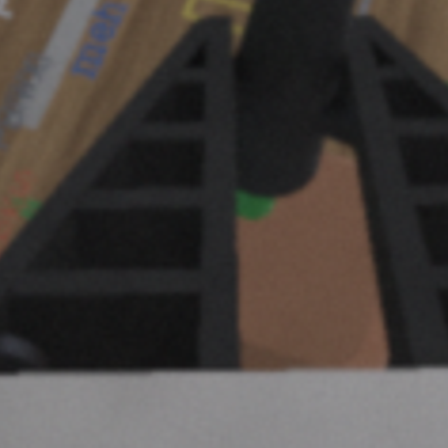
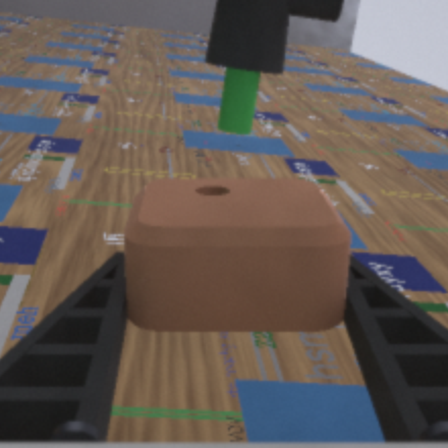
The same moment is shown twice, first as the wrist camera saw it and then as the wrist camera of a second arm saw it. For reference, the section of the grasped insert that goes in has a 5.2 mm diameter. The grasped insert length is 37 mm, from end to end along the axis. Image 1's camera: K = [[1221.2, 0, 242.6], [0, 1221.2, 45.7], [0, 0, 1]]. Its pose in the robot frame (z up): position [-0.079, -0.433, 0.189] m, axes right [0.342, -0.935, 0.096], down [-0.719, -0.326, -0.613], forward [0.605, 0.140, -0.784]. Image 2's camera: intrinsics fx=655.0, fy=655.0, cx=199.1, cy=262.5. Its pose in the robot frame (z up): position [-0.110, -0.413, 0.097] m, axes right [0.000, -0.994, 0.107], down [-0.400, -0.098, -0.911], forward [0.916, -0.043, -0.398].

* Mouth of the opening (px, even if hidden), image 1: (251, 192)
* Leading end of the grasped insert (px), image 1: (250, 200)
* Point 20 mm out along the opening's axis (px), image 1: (252, 85)
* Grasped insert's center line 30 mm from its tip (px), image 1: (301, 14)
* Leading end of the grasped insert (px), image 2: (234, 131)
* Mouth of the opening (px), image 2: (212, 190)
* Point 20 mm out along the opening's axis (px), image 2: (213, 69)
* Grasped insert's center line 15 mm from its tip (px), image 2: (250, 26)
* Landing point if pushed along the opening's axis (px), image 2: (232, 206)
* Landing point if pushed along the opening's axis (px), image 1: (249, 258)

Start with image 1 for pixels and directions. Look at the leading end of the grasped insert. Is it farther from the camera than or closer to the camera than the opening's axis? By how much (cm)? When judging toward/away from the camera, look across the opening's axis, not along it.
Closer, 0.92 cm

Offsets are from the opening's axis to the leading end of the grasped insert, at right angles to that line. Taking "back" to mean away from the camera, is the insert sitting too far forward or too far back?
too far forward

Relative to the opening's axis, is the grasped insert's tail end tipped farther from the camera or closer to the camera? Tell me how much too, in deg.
Closer, 0.5°
